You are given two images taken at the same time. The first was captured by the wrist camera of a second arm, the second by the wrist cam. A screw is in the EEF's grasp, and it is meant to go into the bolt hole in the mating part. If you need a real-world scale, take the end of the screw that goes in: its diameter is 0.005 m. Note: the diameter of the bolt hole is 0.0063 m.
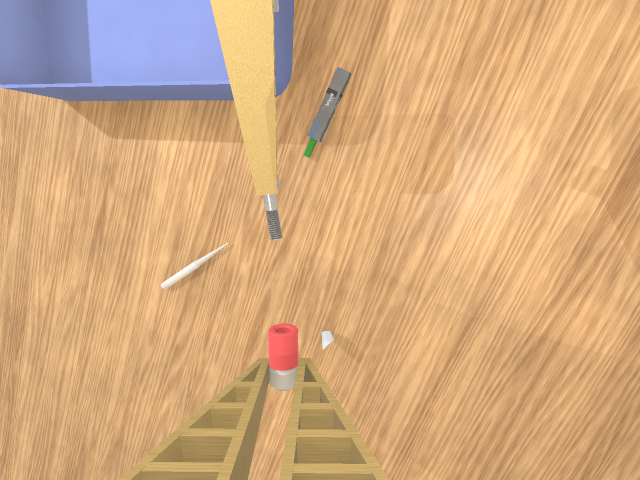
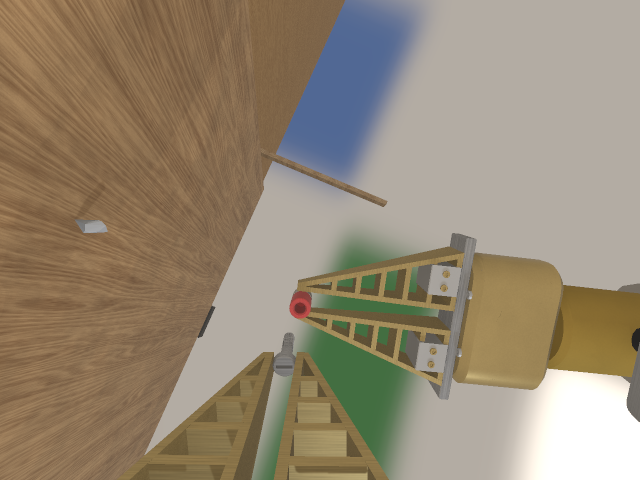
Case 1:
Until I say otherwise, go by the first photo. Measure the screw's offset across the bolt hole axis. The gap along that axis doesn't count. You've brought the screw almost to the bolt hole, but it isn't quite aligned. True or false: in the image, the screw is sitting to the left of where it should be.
True
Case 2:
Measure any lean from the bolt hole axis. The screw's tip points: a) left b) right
b
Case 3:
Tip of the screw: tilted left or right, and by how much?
Right by 8°
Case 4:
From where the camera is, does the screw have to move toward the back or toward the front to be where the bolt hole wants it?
front
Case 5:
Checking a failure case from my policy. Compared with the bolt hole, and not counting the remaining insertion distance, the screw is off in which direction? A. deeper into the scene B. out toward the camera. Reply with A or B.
A
